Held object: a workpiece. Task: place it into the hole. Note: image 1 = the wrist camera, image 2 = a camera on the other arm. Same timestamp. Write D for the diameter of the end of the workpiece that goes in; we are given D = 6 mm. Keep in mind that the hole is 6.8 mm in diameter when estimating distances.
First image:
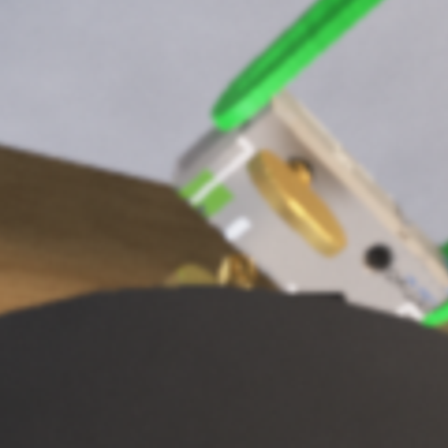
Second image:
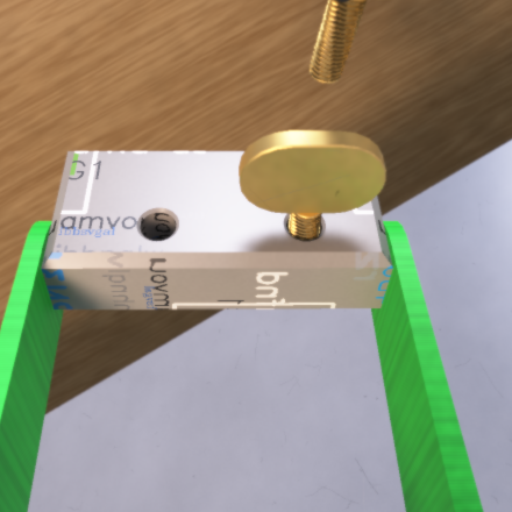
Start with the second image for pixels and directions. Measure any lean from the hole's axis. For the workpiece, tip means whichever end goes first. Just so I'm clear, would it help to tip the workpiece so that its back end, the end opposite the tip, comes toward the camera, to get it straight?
No

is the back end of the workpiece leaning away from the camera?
no

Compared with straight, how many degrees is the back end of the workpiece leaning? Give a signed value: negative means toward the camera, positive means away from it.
-3°

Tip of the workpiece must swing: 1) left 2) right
2

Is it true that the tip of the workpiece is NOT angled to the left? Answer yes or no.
no

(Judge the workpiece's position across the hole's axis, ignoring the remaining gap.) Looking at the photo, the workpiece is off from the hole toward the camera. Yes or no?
No

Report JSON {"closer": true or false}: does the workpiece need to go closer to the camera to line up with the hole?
{"closer": true}

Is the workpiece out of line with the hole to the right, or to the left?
right

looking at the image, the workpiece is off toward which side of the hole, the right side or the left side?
the right side
